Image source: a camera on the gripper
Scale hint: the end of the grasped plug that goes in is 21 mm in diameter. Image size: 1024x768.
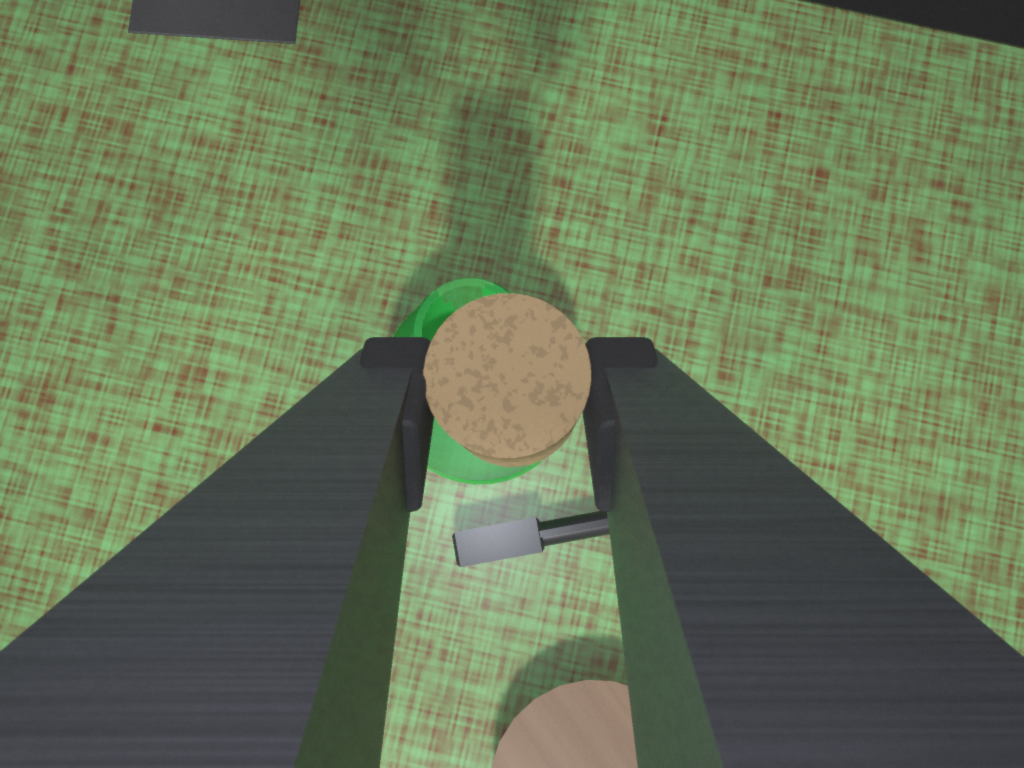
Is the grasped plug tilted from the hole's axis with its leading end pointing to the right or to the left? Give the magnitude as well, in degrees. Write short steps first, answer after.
Leading end at [516, 417]
30 mm back along its center line: [510, 390]
If it were straight, that would be at [518, 390]
The difference has a component of 7.7 px to the left
At about 6.85 px/mm, that's 7.7 / 6.85 = 1.1 mm
Its top leans asin(1.1 / 30) = 2° that way, so its leading end points to the right
=> 2° right
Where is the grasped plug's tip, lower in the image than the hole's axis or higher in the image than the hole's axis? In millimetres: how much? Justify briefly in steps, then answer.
Leading end at [516, 417], hole at [469, 332]
Gap along the axis ≈ 43.6 mm
Pushed straight in, it lands at [514, 444]
Its miss has a component of 111.7 px toward the bottom of the picture
Scale that way ≈ 4.39 px/mm
Offset = 111.7 / 4.39 = 25.4 mm
=> 25.4 mm lower
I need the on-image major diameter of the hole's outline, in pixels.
96
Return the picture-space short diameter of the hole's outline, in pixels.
93
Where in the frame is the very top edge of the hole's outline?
[470, 285]
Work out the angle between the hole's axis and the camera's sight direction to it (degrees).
13
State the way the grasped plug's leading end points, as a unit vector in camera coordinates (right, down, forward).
[0.04, 0.17, 0.99]
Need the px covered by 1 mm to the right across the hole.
4.4
